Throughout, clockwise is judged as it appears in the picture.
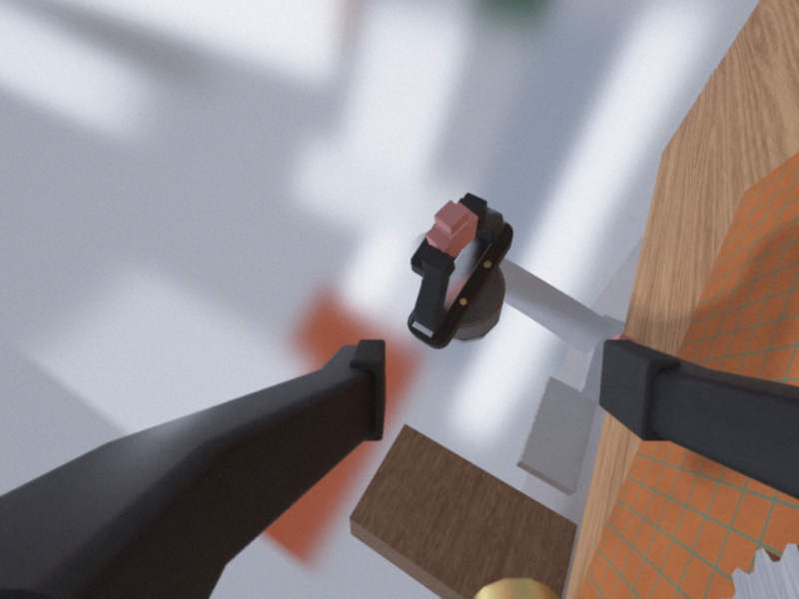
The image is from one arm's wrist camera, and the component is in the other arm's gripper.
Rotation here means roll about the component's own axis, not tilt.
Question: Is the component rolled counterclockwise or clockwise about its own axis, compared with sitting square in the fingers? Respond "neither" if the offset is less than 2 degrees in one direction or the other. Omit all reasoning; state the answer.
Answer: clockwise
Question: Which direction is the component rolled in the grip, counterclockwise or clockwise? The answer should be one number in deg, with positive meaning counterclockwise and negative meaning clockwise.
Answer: -13
